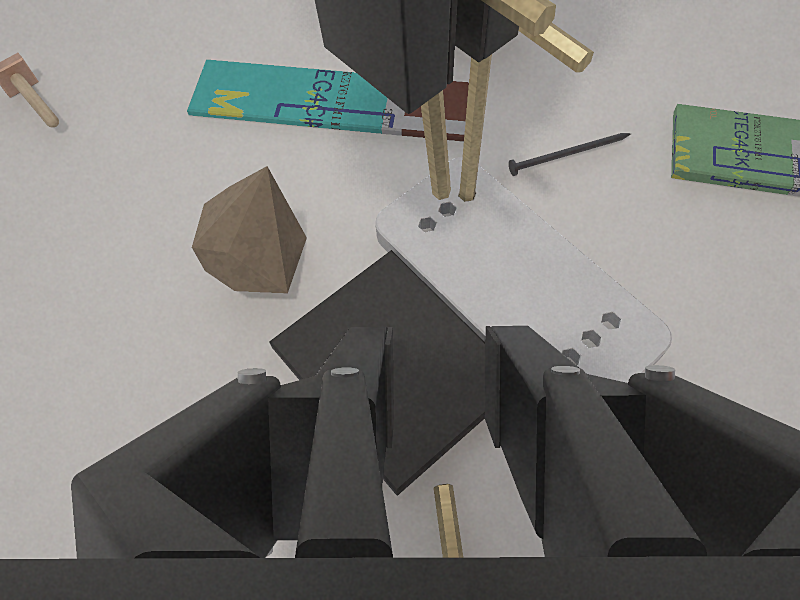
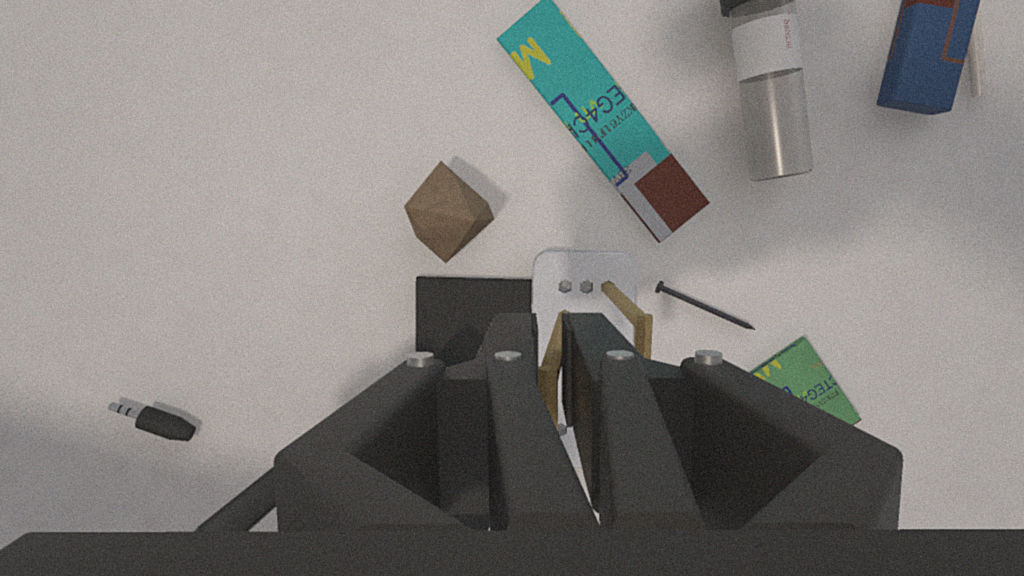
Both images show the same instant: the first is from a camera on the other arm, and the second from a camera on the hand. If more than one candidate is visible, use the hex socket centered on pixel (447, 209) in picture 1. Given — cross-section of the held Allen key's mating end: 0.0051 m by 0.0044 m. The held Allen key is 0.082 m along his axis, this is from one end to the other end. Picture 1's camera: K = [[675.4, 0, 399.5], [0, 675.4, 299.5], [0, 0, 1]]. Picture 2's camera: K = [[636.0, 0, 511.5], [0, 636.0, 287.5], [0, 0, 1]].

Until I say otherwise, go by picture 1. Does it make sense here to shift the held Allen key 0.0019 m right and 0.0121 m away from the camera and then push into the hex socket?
Not yet. Tilt the held Allen key's rear end 4.5 degrees right and 5.0 degrees away from the camera, pivoting on its tip. Then make that move, and slide it straight in.
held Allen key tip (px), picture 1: (441, 192)
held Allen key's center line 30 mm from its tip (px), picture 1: (434, 123)
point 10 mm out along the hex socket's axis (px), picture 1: (448, 189)
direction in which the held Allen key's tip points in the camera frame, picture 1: [0.11, 0.38, 0.92]
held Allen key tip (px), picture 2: (564, 316)
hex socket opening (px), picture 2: (586, 287)
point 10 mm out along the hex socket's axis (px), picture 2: (589, 290)
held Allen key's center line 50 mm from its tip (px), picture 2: (555, 349)
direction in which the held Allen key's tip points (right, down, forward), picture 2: [0.13, -0.14, 0.98]
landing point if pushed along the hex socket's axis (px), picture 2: (560, 304)
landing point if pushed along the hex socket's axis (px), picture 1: (439, 242)
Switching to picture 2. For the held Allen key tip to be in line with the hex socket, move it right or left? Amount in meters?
right, 0.0101 m
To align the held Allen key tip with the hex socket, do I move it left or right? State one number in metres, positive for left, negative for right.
-0.0101
